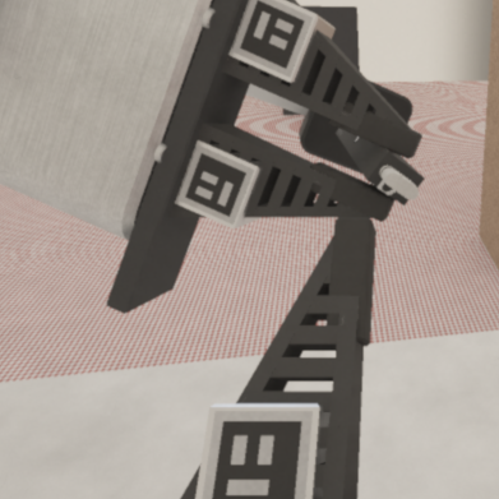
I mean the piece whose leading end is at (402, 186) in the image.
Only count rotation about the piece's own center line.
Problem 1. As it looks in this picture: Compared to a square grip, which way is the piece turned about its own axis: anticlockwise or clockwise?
Clockwise

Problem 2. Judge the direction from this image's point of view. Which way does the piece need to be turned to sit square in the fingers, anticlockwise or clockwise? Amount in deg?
Anticlockwise, 14°

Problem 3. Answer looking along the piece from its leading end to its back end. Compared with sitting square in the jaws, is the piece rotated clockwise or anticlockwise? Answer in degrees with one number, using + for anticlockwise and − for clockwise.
-14
